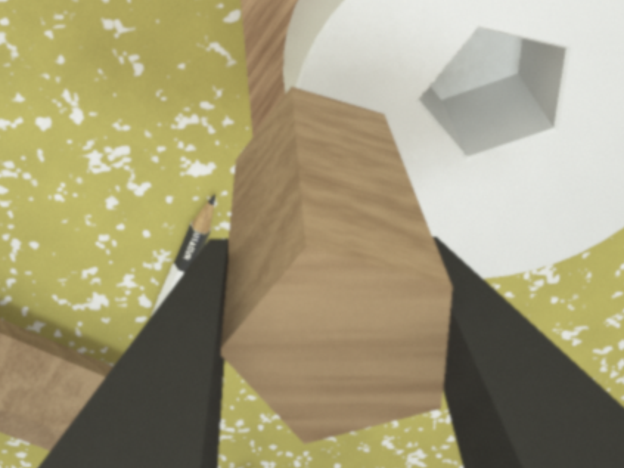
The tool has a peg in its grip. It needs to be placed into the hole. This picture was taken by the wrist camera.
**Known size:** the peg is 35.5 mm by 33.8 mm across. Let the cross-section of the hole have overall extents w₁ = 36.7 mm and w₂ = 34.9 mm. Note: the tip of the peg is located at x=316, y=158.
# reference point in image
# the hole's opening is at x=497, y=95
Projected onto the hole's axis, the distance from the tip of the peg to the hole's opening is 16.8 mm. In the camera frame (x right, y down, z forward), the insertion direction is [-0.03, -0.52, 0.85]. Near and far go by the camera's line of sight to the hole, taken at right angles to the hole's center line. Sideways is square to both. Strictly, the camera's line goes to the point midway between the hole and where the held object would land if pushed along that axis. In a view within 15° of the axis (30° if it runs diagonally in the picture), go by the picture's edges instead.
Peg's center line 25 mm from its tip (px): x=324, y=211
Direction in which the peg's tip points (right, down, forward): [0.00, -0.37, 0.93]
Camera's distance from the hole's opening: 19.8 cm
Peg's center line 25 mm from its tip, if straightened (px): x=327, y=228
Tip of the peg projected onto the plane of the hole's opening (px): x=310, y=120

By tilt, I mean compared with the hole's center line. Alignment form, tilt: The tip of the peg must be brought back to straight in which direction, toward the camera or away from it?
The tip must be brought back 10° toward the camera.

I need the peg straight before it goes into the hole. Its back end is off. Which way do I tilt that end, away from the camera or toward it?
Away from the camera.

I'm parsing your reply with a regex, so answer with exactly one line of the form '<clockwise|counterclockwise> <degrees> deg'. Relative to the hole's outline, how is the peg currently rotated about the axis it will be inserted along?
clockwise 3 deg

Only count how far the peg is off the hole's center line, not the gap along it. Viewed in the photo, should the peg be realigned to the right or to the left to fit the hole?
Right

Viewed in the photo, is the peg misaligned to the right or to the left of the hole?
Left
